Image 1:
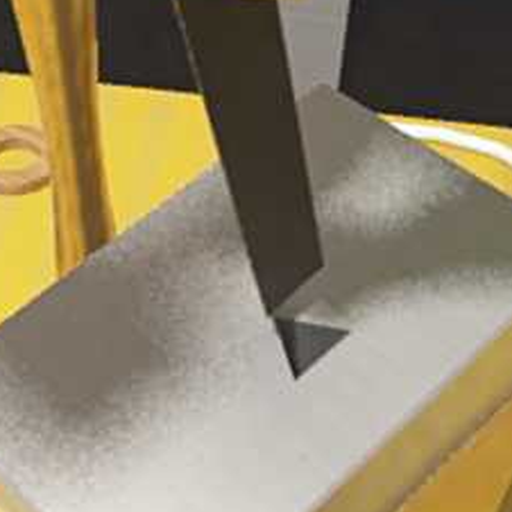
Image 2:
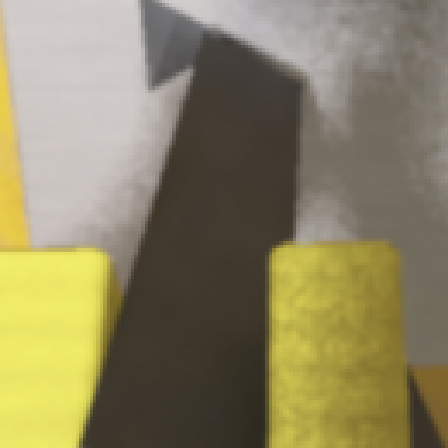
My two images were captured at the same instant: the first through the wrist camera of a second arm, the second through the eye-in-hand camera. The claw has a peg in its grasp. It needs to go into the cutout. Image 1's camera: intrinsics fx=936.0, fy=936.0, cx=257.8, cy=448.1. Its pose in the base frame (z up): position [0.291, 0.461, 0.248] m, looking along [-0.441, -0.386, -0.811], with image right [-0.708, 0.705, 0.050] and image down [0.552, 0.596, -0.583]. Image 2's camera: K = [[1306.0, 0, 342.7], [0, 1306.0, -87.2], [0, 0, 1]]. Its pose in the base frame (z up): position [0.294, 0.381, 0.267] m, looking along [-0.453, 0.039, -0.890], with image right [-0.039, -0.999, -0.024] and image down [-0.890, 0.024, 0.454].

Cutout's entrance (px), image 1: (306, 342)
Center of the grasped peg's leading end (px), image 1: (279, 279)
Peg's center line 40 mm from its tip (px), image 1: (221, 47)
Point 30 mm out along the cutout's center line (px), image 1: (303, 189)
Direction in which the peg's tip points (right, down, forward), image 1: [0.17, 0.45, 0.88]
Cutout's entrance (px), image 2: (175, 42)
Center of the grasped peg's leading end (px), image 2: (238, 83)
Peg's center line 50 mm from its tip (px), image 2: (190, 333)
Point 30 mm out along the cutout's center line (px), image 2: (122, 184)
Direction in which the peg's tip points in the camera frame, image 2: [-0.01, -0.20, 0.98]
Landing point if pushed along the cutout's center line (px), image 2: (244, 59)
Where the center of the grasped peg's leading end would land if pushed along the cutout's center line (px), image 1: (280, 306)

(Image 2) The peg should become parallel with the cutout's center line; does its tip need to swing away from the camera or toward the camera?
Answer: Toward

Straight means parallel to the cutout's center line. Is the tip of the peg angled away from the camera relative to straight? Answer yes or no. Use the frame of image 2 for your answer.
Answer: yes

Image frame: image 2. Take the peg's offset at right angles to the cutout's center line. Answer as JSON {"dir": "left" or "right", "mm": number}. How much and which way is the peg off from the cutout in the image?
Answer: {"dir": "right", "mm": 8}

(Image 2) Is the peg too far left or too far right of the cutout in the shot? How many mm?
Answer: Right, 8 mm

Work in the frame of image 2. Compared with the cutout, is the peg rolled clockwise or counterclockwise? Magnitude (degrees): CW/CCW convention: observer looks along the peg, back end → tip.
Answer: Clockwise, 1.2 deg

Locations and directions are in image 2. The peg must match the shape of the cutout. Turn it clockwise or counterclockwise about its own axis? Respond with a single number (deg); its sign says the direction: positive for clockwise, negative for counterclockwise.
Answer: -1.2

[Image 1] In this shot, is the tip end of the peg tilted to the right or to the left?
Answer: It's tilted to the right.

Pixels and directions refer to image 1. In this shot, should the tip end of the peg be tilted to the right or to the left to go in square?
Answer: It should be tilted to the left.

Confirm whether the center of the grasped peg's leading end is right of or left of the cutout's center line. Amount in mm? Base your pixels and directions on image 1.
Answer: Left, 4 mm

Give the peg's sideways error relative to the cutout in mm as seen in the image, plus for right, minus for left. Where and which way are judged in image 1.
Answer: -4 mm
